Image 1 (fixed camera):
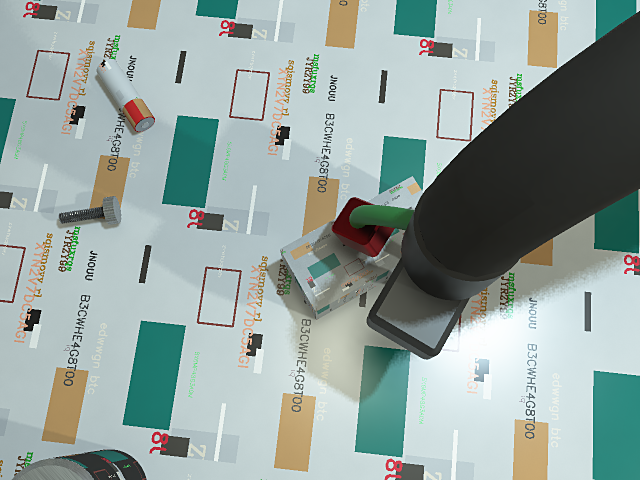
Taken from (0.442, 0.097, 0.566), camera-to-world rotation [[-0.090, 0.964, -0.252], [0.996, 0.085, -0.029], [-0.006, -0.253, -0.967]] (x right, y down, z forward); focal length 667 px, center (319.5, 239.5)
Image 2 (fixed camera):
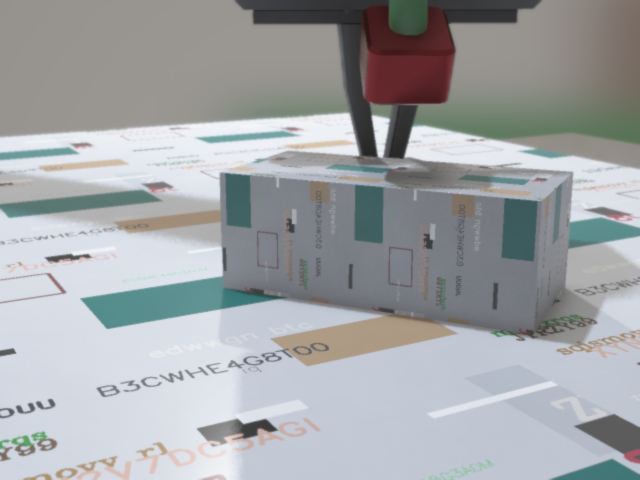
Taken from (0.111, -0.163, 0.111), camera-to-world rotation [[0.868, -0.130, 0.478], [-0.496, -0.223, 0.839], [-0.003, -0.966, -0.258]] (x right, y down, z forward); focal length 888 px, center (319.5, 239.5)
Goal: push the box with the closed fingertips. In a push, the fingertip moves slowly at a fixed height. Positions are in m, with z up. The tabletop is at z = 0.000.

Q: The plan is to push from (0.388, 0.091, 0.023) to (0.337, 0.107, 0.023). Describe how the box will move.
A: It slides, and turns clockwise by about 15° (seen from above).
